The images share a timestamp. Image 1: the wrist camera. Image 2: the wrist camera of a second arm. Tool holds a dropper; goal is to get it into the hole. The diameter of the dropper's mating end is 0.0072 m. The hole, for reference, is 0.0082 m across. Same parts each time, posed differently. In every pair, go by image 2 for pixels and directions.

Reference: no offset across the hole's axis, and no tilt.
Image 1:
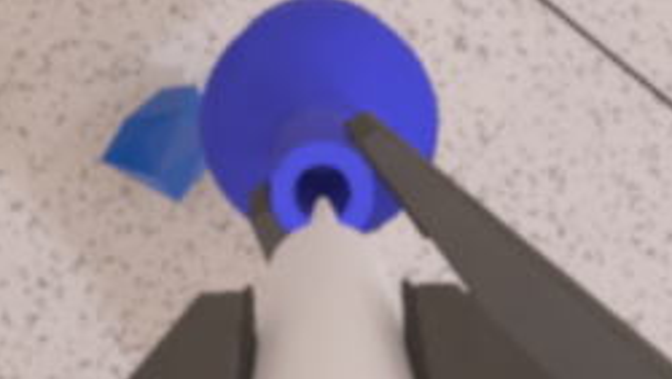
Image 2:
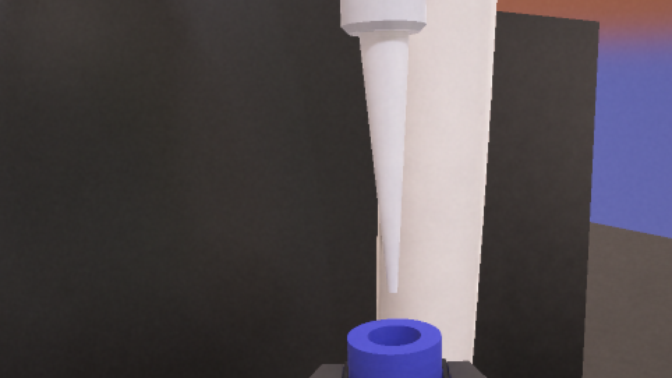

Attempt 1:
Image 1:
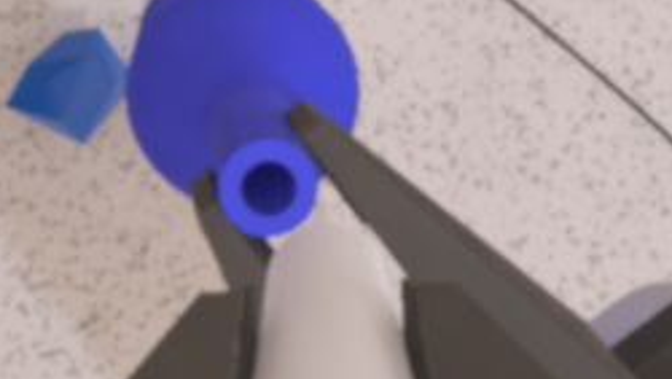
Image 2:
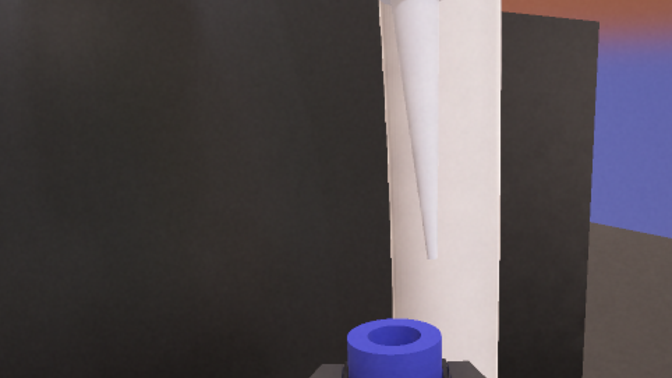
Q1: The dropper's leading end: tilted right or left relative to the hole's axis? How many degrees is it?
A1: Right, 2°

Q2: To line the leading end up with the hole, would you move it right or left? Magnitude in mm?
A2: Left, 6.0 mm

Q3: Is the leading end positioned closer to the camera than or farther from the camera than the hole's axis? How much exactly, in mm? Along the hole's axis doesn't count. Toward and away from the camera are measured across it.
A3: Closer, 2.5 mm

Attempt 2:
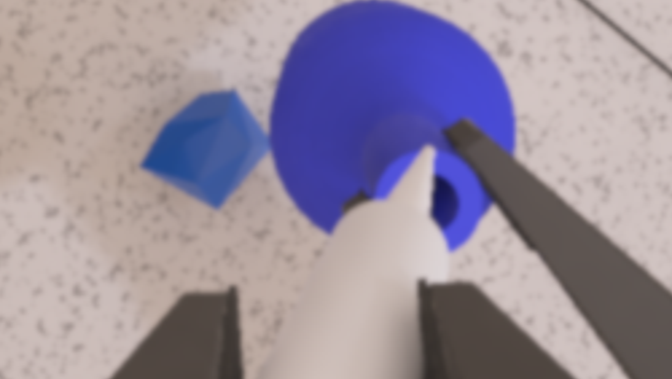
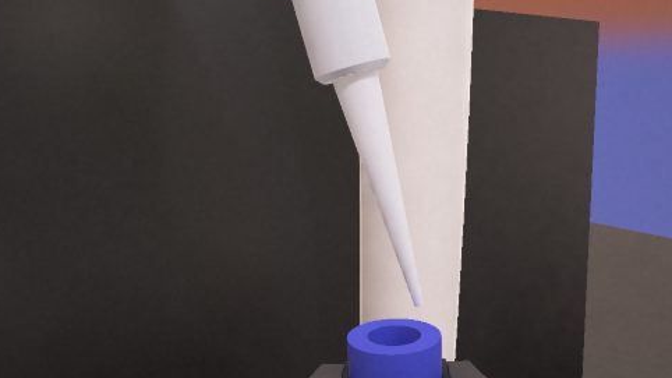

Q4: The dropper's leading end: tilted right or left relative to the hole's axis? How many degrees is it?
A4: Right, 14°

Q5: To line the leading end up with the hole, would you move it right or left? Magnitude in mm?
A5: Left, 4.0 mm

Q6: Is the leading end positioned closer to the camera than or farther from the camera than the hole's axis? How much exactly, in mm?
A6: Farther, 6.2 mm

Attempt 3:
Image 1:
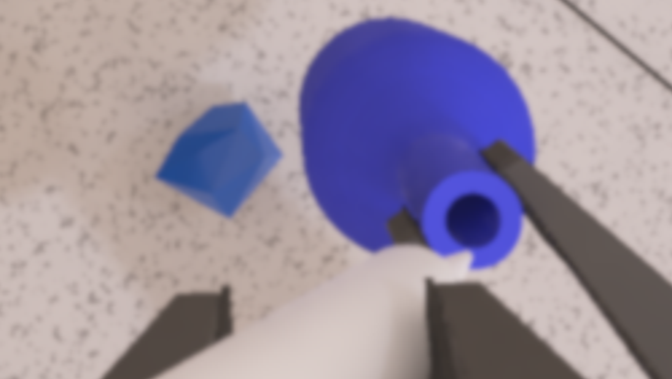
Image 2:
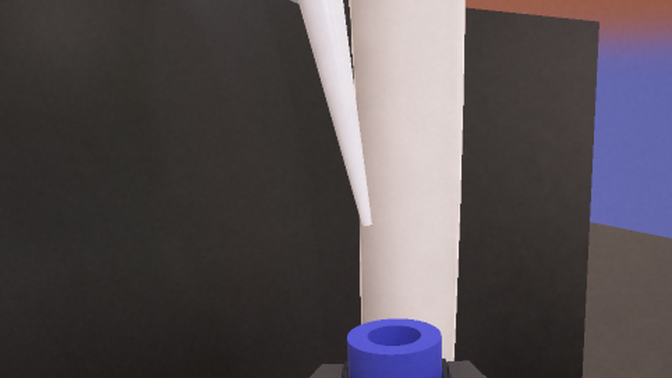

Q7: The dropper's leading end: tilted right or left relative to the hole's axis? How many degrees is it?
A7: Right, 10°

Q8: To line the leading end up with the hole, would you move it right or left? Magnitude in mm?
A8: Right, 3.5 mm

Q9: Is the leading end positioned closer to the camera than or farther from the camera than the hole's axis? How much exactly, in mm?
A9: Farther, 1.2 mm
